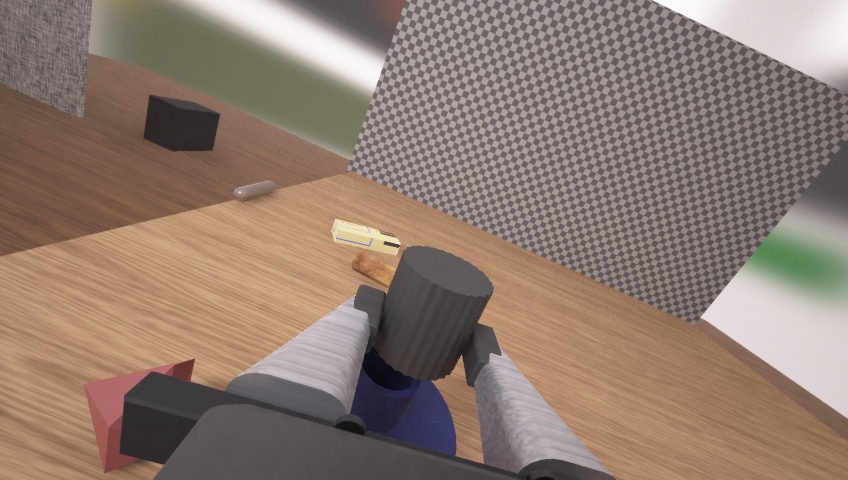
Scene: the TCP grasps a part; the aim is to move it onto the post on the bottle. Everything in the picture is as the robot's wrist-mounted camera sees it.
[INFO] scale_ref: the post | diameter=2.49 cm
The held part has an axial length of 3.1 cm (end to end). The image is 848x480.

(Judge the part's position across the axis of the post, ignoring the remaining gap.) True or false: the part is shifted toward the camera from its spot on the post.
False
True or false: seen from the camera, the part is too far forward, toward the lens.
False
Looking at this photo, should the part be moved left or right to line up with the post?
It should be moved left.
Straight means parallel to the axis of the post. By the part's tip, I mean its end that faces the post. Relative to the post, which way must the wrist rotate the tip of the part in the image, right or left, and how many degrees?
Left, 2 degrees
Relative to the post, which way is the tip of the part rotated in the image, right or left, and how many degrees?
Right, 2 degrees
